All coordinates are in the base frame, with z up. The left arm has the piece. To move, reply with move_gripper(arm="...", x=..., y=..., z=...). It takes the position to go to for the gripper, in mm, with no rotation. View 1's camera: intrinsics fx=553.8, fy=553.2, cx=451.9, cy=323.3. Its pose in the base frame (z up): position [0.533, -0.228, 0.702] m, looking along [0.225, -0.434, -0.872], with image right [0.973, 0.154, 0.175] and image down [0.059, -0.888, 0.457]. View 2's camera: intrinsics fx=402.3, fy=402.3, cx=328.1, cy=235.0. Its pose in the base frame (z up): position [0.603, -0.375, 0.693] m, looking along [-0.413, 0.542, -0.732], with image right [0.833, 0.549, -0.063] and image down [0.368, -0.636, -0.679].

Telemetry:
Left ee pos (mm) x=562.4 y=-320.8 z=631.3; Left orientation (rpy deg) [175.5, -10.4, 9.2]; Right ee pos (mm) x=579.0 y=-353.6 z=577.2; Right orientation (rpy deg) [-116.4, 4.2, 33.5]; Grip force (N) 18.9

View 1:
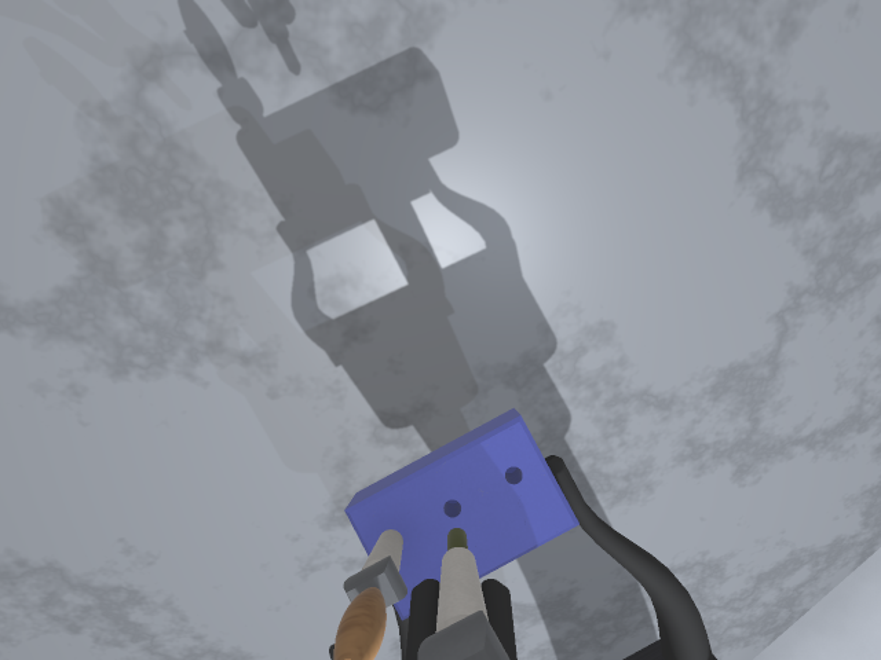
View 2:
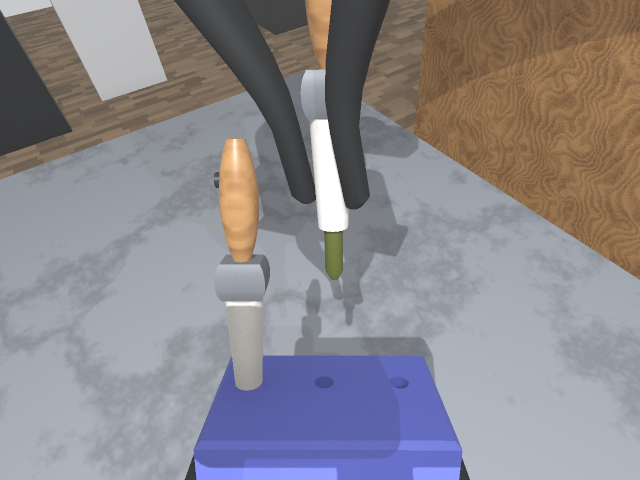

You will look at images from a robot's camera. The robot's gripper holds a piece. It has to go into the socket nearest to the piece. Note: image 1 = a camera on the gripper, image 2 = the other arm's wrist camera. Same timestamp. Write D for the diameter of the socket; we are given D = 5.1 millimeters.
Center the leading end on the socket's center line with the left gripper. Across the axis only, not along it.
move_gripper(arm="left", x=561.4, y=-323.5, z=632.5)
